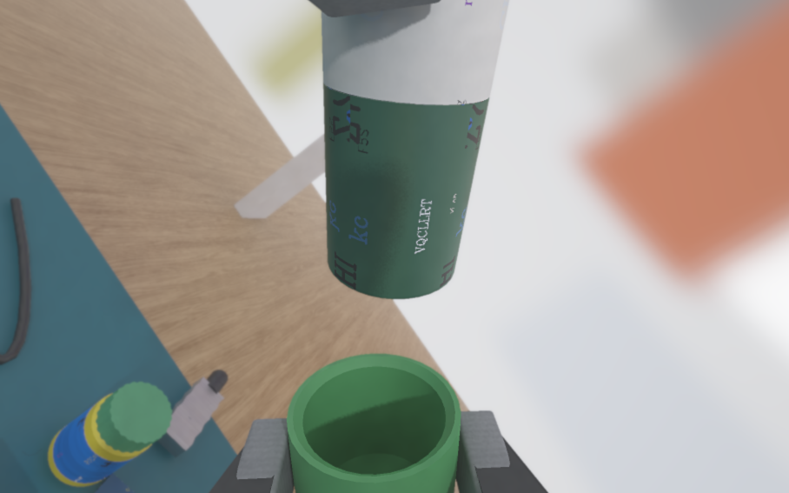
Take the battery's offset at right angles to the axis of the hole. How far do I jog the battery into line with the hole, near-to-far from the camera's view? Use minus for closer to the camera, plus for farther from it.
-20.4 mm
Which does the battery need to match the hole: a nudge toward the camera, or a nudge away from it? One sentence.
It needs a nudge toward the camera.
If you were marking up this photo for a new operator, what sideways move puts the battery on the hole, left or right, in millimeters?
Left, 4.3 mm
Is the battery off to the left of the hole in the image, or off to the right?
It's off to the right.
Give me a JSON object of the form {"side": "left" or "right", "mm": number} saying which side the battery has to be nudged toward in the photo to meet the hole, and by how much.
{"side": "left", "mm": 4.3}
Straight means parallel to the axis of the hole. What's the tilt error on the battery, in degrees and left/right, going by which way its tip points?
4° left
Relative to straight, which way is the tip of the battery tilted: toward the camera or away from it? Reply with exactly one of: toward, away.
away
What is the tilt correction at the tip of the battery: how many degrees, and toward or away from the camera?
13° toward the camera
